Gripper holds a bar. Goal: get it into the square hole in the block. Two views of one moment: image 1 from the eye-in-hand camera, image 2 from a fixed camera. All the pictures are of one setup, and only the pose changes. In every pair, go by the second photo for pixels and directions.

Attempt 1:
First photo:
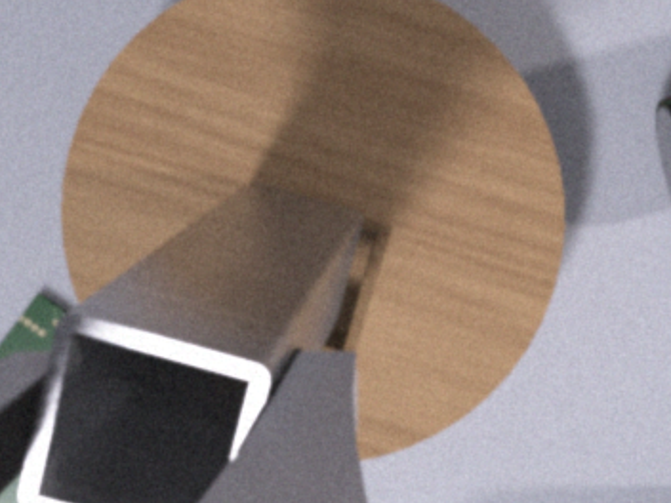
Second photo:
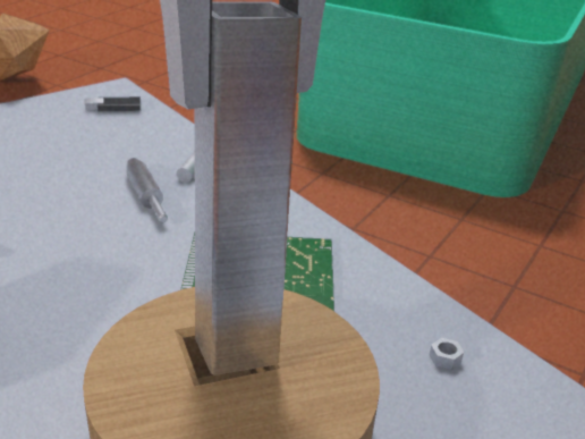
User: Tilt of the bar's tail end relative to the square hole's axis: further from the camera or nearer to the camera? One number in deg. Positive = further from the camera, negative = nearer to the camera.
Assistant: 6

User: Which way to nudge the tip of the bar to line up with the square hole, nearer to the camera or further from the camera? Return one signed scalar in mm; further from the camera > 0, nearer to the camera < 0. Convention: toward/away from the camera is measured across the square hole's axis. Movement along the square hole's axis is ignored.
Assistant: 2.9

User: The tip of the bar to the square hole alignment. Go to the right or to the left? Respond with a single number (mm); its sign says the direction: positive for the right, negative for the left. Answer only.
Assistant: -3.1

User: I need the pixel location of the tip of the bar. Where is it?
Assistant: [236, 349]

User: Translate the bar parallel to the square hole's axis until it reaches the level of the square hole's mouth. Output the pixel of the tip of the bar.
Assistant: [236, 355]

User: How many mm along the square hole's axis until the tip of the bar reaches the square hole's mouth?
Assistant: 2.2 mm

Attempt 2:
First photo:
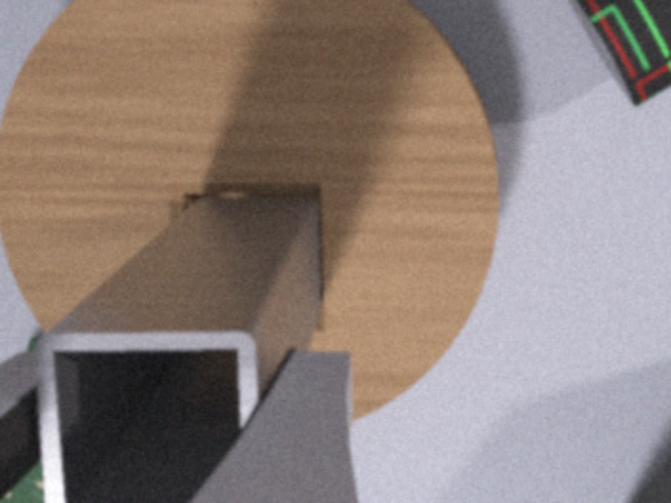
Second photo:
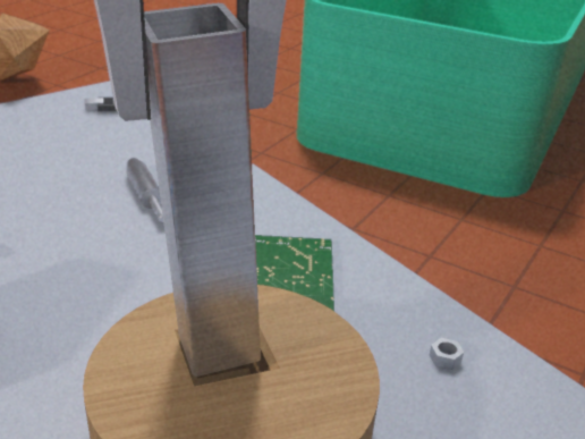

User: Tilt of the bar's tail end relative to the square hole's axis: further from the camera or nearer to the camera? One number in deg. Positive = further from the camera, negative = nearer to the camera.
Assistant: -2

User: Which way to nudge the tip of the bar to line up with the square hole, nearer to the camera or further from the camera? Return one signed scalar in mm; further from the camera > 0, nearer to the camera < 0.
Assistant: 1.1

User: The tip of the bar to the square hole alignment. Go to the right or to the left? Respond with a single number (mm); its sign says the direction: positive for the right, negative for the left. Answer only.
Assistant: 2.0

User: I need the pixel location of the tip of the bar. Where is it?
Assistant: [219, 345]

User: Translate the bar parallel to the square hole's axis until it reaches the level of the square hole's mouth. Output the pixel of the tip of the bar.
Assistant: [219, 351]

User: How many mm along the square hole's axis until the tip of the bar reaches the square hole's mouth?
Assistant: 2.2 mm

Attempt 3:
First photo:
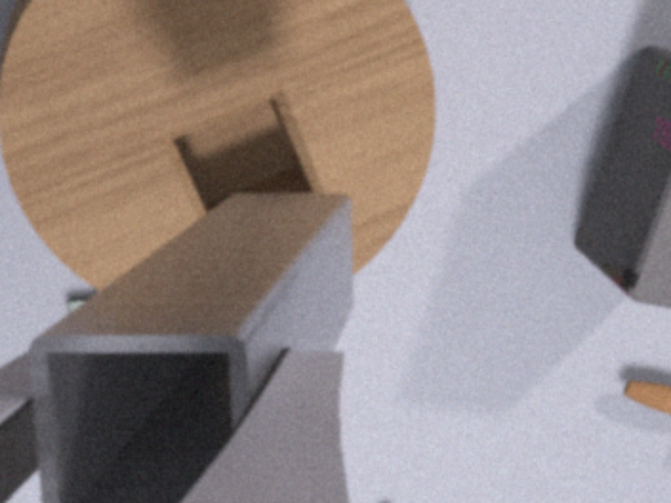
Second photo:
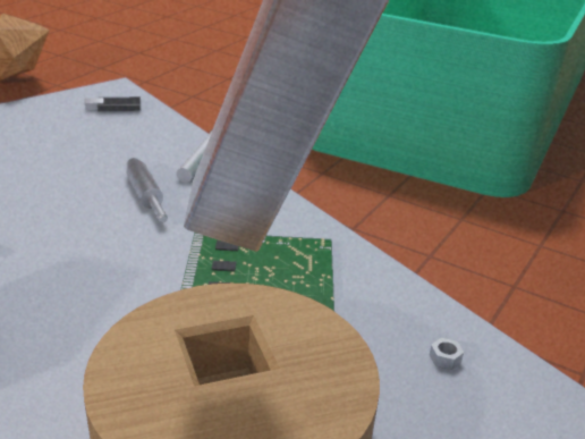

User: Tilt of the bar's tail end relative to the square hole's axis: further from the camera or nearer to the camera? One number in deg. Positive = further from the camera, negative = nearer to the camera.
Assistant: -13

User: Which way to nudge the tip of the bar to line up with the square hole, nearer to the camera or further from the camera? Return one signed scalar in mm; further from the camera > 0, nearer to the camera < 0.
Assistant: -0.1

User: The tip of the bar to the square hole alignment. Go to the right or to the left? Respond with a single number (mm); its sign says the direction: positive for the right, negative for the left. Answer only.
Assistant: 0.0

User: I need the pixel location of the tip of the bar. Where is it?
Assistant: [225, 213]

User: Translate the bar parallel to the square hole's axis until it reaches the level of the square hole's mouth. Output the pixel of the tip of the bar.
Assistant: [225, 348]

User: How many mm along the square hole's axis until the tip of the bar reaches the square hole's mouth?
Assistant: 46.1 mm

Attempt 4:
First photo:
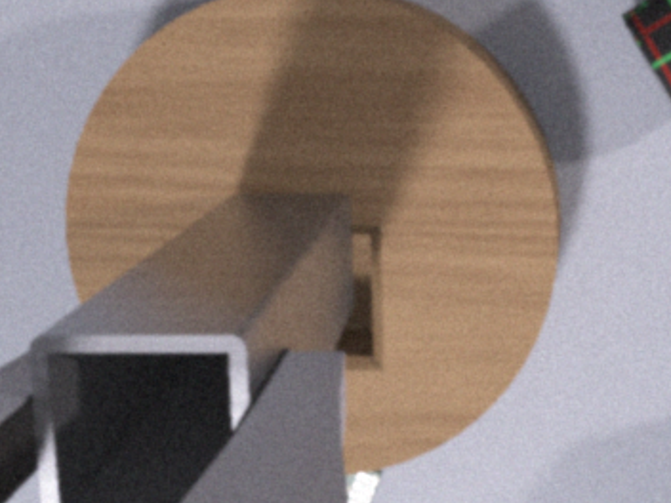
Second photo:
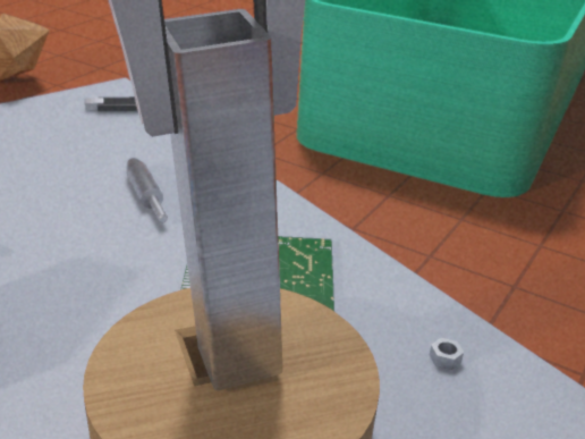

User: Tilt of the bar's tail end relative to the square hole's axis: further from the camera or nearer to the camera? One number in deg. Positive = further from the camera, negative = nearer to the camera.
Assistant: -2

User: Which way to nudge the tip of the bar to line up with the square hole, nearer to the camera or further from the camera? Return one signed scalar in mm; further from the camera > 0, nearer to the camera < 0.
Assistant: 7.4

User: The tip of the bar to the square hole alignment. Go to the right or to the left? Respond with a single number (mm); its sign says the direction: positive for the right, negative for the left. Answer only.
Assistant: -4.0

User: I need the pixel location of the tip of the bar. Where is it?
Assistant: [239, 358]

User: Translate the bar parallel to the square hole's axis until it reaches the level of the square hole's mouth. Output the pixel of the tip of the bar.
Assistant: [239, 365]

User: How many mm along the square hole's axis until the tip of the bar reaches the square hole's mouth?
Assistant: 2.9 mm

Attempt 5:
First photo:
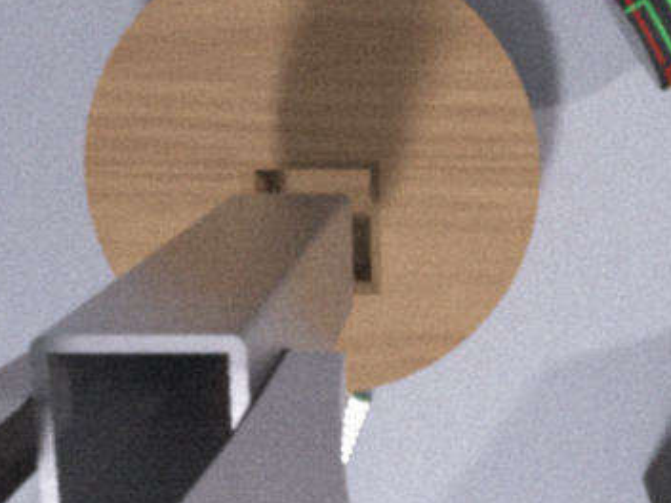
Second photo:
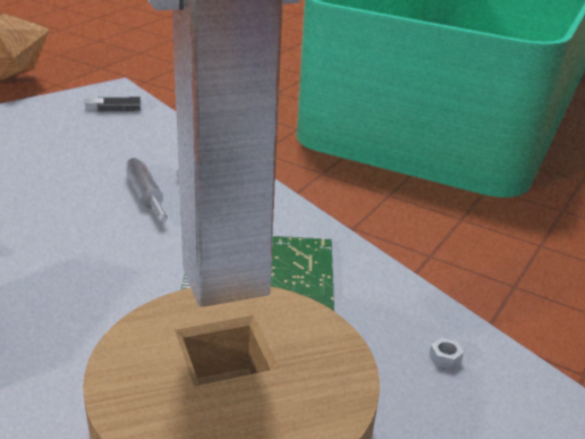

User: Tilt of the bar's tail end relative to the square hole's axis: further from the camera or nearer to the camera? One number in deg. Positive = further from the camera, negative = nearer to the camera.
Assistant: 0

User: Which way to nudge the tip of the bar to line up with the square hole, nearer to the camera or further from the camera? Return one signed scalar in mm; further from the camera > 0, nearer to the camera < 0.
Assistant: 0.0

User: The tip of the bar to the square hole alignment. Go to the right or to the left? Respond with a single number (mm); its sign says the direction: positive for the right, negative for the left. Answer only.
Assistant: 0.0

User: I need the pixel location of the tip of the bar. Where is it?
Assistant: [225, 279]

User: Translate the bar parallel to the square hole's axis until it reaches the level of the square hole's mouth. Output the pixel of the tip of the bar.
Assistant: [225, 348]

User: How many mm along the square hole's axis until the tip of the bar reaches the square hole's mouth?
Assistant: 25.1 mm
